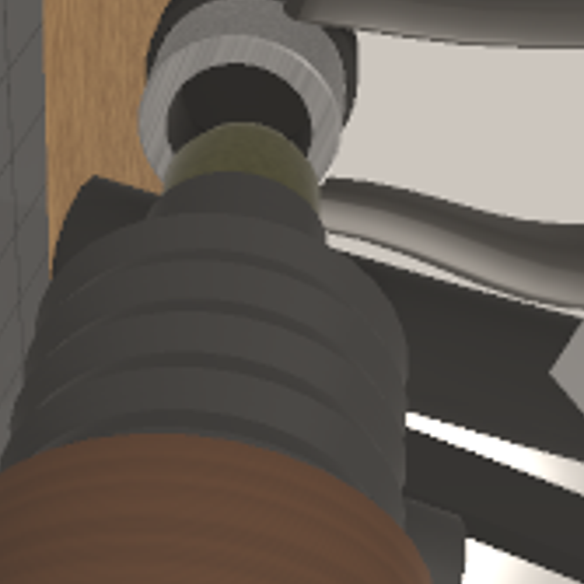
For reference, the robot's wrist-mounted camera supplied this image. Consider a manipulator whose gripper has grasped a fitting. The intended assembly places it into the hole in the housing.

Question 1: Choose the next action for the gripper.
Tilt the fitting's tail end 3° left and 10° to the near side, pivoting on its tip. Shift the fitting 1.7 mm left and 0.6 mm to the far side. Then slide it straight in.
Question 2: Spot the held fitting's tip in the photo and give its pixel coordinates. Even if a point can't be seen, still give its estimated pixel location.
(245, 168)
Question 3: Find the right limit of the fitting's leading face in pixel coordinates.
(301, 179)
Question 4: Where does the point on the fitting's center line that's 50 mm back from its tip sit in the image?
(202, 491)
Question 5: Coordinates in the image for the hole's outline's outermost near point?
(253, 65)
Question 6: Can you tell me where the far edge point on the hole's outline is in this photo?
(225, 192)
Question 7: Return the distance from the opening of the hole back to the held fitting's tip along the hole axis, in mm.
11.4 mm
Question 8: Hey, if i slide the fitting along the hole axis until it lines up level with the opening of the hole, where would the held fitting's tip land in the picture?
(253, 128)
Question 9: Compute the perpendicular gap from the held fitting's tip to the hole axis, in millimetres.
1.8 mm
